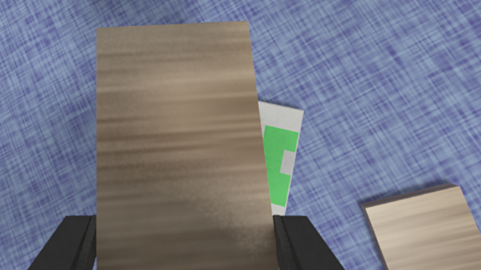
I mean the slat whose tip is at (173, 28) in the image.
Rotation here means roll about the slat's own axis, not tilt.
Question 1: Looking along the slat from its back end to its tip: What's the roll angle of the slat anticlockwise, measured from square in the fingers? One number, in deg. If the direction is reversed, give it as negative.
-3
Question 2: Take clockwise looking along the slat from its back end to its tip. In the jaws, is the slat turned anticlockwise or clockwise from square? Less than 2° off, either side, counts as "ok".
clockwise
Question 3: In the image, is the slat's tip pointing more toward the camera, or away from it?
away
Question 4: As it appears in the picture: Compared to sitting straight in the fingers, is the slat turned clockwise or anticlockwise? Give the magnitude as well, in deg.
clockwise, 3°
